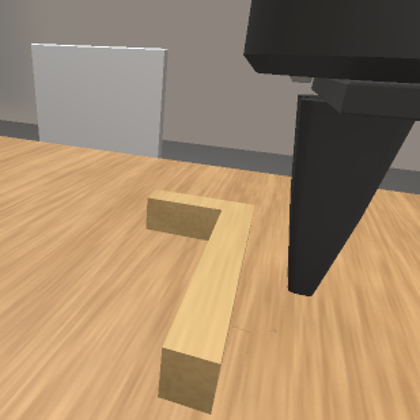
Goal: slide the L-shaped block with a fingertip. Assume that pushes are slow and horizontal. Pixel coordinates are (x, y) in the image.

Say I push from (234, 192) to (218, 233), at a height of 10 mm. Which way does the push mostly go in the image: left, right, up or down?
down

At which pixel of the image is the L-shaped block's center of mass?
(209, 253)

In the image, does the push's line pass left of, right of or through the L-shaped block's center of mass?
Through it

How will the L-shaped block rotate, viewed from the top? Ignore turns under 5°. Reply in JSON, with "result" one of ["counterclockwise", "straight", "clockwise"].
{"result": "straight"}
